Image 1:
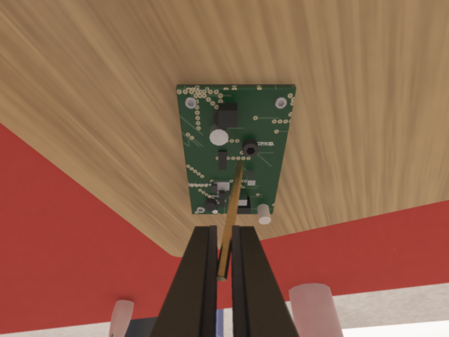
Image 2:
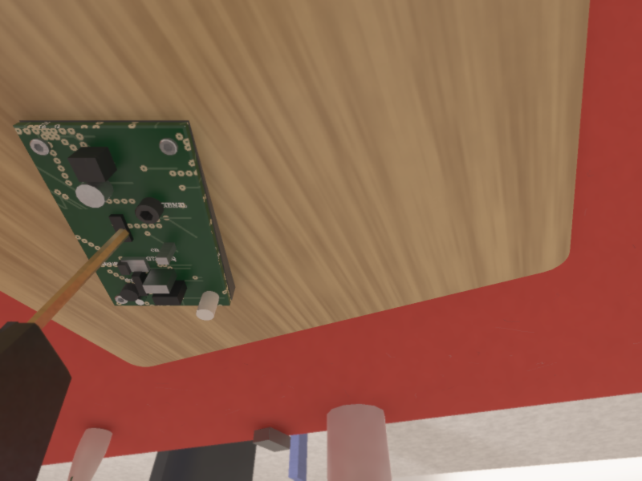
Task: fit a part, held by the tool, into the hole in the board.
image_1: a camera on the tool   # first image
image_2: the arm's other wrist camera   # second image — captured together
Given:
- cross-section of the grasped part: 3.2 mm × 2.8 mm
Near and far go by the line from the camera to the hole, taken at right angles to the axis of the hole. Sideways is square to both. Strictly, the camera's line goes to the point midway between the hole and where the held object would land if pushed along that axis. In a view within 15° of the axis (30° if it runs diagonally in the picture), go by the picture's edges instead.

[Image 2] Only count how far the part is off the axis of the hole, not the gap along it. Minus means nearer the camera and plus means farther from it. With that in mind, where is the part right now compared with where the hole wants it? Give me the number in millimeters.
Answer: +4.5 mm
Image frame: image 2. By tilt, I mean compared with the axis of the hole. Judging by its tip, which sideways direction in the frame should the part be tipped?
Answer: Left
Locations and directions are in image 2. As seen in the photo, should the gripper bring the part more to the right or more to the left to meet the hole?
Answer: It should bring it more to the right.
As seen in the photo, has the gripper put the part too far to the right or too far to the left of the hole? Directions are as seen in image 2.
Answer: It has put it too far to the left.
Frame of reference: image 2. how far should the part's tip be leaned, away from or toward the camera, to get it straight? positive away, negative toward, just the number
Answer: +6°
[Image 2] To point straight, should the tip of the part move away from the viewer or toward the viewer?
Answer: away
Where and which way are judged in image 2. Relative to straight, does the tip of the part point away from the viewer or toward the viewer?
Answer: toward
